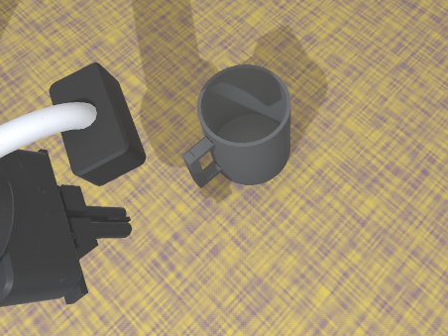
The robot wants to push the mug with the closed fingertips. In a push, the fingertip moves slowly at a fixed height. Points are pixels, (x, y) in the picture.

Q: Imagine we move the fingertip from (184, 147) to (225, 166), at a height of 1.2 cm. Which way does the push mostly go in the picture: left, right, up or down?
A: right

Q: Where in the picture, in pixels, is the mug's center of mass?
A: (243, 134)

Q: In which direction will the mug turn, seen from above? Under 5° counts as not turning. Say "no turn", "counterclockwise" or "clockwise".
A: counterclockwise
